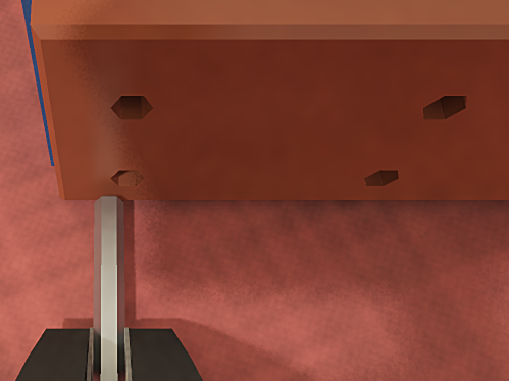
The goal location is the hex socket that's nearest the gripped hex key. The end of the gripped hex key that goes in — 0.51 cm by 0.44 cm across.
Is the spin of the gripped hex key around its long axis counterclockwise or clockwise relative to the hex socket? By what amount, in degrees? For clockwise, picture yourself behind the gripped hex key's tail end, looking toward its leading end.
0°
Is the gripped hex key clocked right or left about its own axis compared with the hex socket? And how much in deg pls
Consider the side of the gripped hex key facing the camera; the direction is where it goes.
0°
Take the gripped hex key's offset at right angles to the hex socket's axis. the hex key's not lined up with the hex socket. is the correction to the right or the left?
to the right
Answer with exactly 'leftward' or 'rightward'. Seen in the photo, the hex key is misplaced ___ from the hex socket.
leftward
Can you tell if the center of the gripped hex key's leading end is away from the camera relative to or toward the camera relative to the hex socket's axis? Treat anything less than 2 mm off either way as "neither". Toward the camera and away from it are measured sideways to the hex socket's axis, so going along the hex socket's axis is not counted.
Away
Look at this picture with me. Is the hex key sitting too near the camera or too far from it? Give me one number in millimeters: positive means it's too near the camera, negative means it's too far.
-4 mm
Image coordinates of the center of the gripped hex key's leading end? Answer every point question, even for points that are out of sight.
(109, 200)
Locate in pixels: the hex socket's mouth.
(127, 178)
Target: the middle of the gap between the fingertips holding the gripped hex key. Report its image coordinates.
(109, 338)
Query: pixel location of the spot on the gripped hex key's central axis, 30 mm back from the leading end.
(109, 374)
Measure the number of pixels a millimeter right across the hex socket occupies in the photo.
6.1
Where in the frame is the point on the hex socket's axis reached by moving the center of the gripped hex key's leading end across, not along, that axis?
(127, 187)
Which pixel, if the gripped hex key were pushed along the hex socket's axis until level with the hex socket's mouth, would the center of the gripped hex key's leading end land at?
(109, 192)
